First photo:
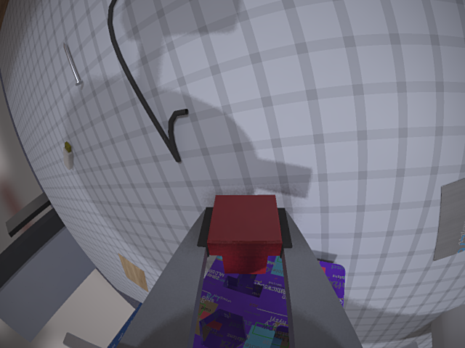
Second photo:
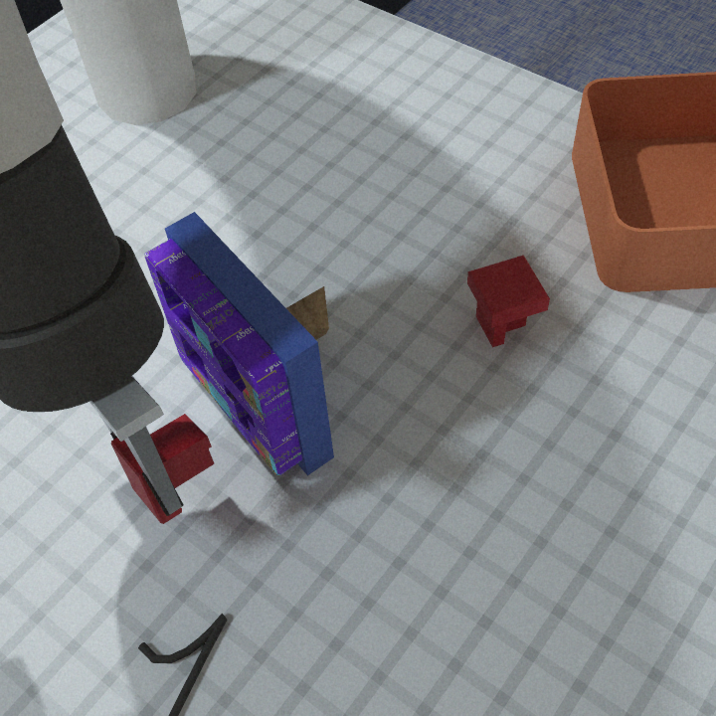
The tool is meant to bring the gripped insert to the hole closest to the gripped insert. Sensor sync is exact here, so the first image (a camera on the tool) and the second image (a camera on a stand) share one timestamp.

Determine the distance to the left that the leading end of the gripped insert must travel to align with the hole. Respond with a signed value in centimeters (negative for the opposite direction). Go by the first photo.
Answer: -0.16
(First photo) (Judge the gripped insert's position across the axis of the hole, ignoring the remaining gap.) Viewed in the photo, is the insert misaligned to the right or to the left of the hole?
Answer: Left
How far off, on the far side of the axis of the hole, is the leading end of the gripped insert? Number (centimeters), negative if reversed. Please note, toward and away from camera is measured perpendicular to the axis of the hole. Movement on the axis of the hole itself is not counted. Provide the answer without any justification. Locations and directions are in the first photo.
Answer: 0.04
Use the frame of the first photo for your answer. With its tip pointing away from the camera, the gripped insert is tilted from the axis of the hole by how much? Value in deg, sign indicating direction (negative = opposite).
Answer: 3.2
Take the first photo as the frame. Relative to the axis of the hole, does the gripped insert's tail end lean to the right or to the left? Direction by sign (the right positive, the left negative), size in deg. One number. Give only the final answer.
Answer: -1.1
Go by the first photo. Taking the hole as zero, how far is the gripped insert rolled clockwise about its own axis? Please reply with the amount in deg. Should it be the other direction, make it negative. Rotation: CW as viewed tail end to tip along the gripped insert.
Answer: -18.4
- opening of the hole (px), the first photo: (246, 277)
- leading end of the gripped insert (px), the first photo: (245, 257)
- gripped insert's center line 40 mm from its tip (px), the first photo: (245, 216)
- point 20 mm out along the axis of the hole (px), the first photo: (247, 262)
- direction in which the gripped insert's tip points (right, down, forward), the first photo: [0.05, 0.82, 0.57]
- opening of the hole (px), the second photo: (241, 414)
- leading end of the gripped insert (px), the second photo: (203, 442)
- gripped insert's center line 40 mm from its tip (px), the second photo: (137, 482)
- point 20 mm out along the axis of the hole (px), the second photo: (210, 434)
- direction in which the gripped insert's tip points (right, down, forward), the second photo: [0.79, -0.49, 0.36]
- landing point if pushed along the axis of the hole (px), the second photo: (243, 416)
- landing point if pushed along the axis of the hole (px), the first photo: (244, 276)
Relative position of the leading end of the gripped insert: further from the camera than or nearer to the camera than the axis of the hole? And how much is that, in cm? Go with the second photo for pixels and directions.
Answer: nearer, 0.10 cm
